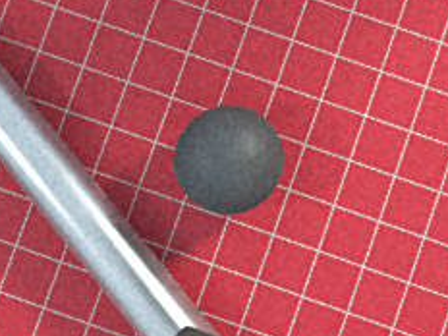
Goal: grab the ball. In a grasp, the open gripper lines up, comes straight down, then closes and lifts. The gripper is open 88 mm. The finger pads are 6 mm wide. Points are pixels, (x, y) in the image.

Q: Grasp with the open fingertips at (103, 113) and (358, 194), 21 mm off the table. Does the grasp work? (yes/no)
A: yes
